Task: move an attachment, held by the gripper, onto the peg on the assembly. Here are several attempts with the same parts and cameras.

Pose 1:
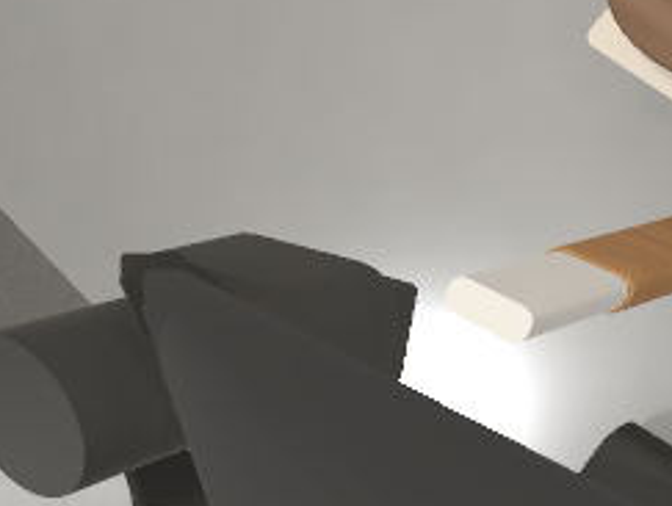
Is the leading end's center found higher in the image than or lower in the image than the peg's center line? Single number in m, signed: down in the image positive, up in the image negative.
-0.0080
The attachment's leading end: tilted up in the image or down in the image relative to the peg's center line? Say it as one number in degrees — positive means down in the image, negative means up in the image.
-2
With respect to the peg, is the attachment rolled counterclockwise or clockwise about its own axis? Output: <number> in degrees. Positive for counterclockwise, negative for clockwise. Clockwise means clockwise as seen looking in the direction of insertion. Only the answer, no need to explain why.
+12
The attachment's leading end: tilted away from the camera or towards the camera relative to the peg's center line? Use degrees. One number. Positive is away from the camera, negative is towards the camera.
+4

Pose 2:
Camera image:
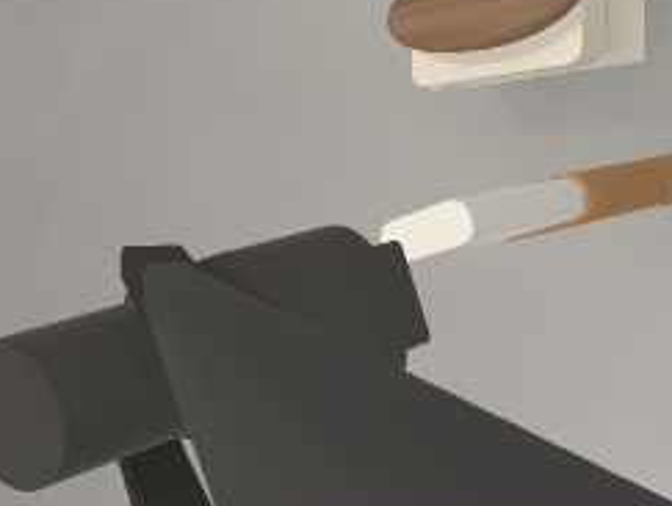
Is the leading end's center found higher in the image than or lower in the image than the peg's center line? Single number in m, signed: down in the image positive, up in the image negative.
+0.0098
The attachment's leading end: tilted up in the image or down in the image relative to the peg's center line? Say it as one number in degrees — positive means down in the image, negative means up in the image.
-2
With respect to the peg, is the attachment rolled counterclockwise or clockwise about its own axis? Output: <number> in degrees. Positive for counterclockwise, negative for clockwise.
-3
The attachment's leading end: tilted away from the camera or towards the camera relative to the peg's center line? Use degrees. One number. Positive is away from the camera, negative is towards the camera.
0

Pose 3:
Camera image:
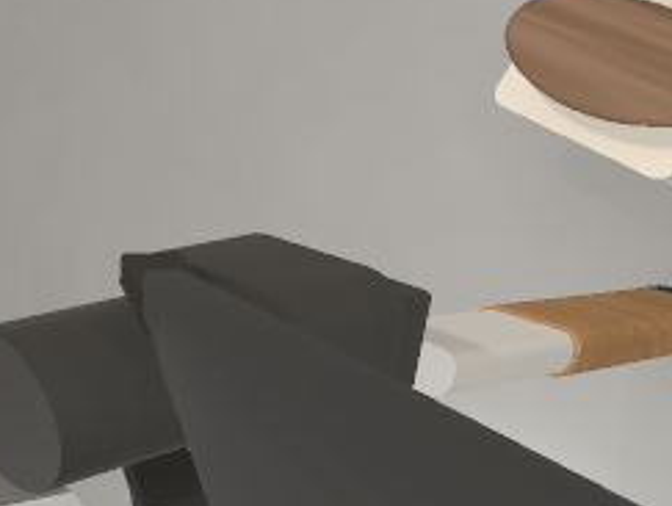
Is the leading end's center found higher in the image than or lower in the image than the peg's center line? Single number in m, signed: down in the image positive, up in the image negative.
-0.0090
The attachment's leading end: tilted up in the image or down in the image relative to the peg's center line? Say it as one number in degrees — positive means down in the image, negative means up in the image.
-6
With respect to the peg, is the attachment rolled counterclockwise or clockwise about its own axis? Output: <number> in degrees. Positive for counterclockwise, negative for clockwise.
-1
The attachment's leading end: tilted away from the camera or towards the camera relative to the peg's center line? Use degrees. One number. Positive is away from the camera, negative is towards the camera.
-3

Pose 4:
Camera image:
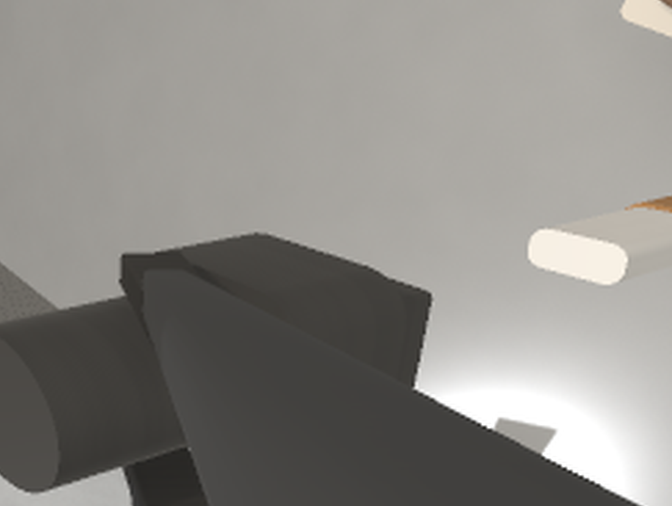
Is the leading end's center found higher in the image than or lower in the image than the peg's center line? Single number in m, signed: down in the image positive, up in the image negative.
+0.0001
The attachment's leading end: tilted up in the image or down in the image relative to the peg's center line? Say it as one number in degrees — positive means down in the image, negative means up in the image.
0
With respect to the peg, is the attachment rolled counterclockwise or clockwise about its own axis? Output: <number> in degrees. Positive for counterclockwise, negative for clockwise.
0
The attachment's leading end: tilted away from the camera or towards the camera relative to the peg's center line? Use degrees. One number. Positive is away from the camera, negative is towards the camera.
0
